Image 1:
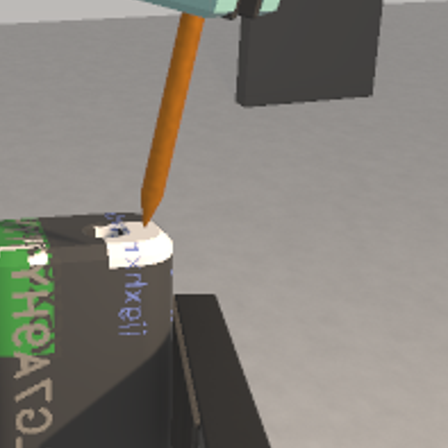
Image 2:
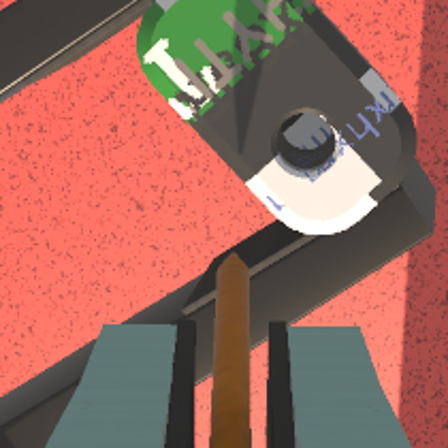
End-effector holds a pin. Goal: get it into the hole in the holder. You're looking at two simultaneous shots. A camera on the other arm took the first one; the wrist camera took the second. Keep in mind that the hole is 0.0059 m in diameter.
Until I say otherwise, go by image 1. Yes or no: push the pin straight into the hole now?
No. Swing the pin's rear end 12 degrees to the left and 4 degrees away from the viewer, pivoting on its tip. Move the pin 5.4 mm to the left and 11.1 mm away from the viewer. Then slide it straight in.
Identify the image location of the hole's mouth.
(105, 230)
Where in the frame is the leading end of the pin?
(144, 226)
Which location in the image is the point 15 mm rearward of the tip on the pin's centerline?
(169, 119)
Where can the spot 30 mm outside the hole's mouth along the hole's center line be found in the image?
(103, 25)
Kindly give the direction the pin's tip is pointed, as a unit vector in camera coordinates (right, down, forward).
[-0.19, 0.95, 0.24]
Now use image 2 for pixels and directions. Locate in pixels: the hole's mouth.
(305, 143)
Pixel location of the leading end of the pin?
(233, 254)
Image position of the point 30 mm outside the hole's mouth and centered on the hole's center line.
(303, 189)
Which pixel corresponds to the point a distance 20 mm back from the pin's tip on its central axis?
(231, 354)
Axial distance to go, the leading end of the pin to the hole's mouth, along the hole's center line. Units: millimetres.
4.3 mm
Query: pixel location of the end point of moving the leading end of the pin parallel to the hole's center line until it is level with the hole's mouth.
(236, 245)
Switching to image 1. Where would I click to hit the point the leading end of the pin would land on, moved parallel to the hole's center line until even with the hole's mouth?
(144, 257)
